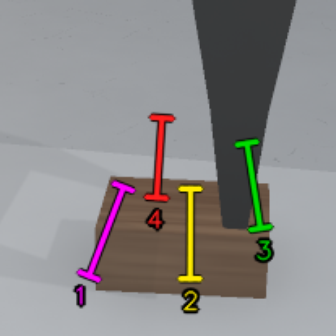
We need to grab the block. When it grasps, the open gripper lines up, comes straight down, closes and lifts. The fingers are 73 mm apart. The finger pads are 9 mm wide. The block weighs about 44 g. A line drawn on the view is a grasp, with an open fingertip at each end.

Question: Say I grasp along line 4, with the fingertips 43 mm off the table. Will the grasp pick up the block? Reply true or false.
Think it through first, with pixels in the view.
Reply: Open fingertips: [162, 117] and [156, 197]
Way in: clear.
Between the pads: nothing. They close 17 mm short of it.
Answer: false
